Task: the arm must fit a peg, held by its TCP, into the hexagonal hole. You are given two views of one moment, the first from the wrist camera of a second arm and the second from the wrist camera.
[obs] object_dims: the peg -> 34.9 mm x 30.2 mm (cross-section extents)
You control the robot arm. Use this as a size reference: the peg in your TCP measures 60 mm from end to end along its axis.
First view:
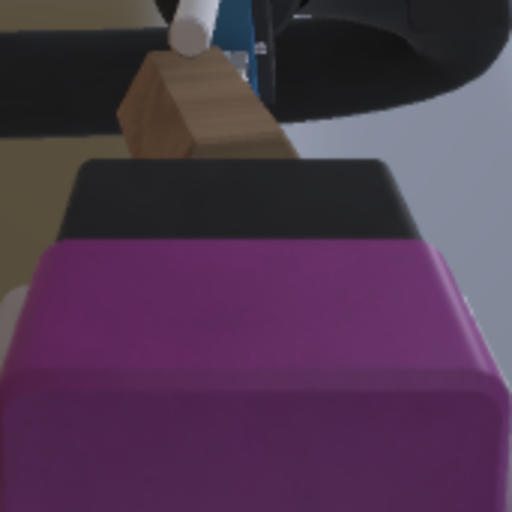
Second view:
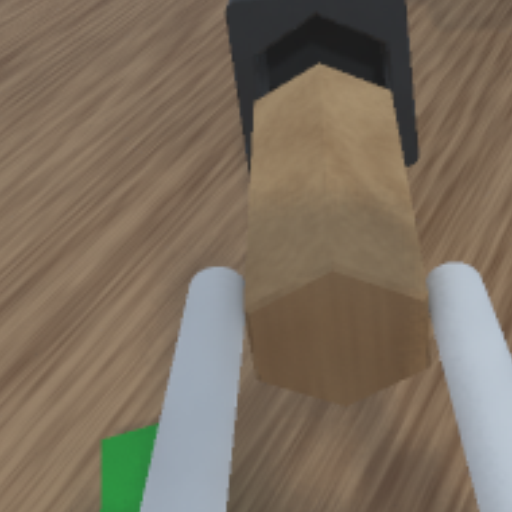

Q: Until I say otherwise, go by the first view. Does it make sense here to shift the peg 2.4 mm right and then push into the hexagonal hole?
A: Not yet. That move goes the wrong way. Tilt the peg's back end 12 deg right, pivoting on its tip. Shift the peg 2.4 mm left. Then push it straight in.
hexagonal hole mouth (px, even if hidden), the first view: [233, 285]
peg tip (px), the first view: [241, 209]
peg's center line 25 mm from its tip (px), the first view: [214, 159]
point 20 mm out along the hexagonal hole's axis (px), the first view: [230, 230]
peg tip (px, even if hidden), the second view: [325, 126]
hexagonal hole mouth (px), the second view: [324, 86]
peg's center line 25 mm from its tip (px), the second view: [330, 201]
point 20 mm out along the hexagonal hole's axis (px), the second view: [325, 119]
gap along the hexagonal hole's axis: 28.5 mm
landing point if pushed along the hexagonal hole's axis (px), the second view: [323, 78]
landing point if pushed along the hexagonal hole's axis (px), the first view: [247, 285]
